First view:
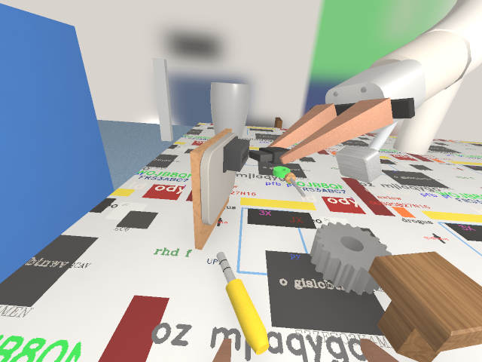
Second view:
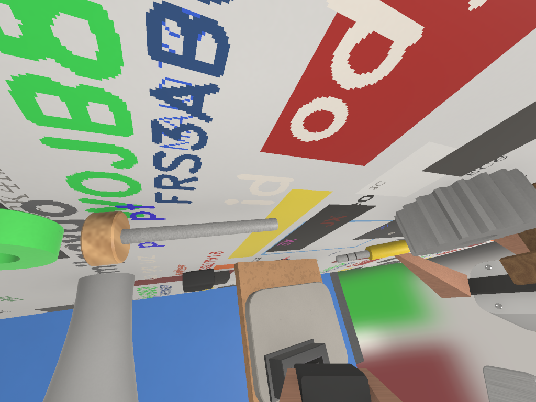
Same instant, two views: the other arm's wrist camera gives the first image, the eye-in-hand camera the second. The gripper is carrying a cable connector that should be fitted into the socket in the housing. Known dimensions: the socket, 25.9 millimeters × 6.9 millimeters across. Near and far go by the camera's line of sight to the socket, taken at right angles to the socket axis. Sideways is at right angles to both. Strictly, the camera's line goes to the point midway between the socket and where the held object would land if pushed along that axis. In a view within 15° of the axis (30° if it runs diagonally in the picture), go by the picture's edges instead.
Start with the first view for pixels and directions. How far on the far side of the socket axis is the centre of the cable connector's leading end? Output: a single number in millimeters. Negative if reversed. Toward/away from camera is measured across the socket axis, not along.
0.0
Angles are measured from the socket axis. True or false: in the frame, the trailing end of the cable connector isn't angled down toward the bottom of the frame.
True
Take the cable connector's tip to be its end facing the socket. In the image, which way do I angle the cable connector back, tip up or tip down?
Tip up
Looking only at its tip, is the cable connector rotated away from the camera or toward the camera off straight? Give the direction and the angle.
Toward the camera, 32°
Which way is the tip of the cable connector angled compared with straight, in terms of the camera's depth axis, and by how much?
Toward the camera, 32°
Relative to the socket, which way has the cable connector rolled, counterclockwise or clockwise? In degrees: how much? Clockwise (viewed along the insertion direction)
clockwise, 10°
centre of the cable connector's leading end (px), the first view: (254, 156)
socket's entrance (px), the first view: (245, 154)
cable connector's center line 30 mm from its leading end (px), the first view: (282, 154)
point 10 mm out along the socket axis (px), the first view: (256, 156)
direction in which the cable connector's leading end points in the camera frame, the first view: [-0.94, 0.11, -0.33]
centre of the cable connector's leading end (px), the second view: (318, 370)
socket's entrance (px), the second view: (308, 369)
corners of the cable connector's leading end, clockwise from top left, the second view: (296, 363), (340, 363), (341, 376), (297, 376)
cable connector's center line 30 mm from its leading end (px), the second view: (333, 387)
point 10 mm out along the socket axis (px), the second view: (320, 370)
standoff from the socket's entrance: 8.4 mm
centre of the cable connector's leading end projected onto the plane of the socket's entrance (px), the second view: (309, 368)
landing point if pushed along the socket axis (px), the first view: (245, 155)
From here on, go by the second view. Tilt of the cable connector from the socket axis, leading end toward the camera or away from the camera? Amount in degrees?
away, 32°
